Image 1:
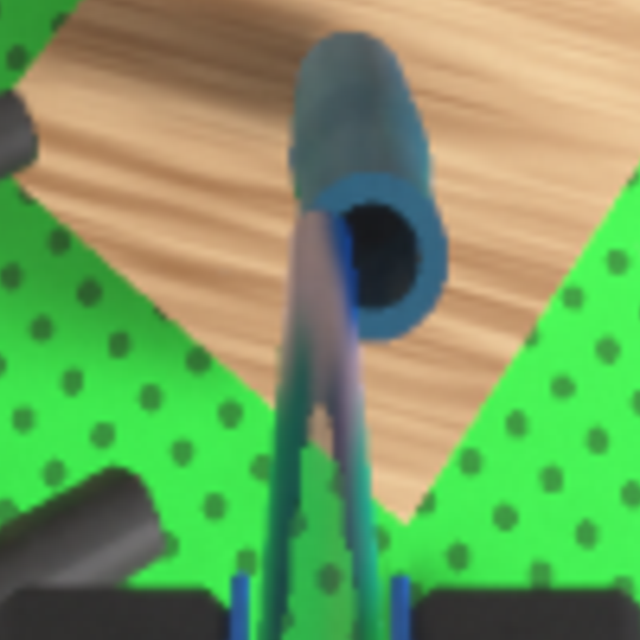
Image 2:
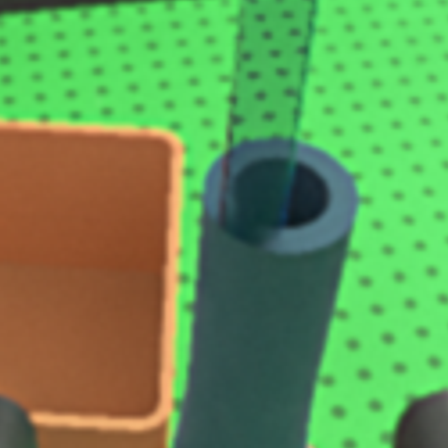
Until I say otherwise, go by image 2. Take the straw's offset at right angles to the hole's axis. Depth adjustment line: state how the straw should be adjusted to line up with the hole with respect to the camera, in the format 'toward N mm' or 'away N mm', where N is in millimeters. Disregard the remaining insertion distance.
away 4.9 mm
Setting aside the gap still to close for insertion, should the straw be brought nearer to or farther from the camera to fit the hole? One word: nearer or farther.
farther
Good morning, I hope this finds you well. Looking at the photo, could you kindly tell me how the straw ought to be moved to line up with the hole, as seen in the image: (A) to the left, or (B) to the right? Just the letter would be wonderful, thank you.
B
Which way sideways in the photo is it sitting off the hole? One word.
left
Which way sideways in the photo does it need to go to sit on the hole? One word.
right
